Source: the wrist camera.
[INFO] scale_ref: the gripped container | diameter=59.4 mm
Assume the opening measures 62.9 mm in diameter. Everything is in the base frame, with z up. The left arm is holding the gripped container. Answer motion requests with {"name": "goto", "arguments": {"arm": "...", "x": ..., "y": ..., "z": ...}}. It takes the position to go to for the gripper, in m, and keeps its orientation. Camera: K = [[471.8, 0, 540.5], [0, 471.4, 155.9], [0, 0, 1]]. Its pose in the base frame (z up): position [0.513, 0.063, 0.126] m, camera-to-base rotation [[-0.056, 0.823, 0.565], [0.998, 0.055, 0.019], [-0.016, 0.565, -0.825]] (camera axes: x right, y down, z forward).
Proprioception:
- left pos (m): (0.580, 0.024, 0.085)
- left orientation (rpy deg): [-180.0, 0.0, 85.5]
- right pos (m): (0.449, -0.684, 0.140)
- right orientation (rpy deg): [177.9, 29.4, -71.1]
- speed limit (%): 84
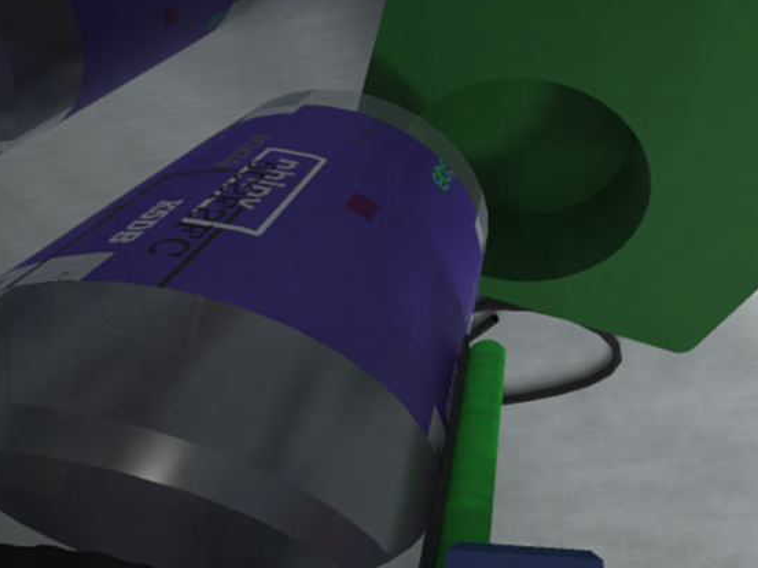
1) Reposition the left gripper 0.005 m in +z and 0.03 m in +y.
{"name": "goto", "arguments": {"arm": "left", "x": 0.580, "y": 0.054, "z": 0.090}}
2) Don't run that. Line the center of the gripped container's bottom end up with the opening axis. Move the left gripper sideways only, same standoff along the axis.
{"name": "goto", "arguments": {"arm": "left", "x": 0.581, "y": 0.061, "z": 0.085}}
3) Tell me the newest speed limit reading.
84%
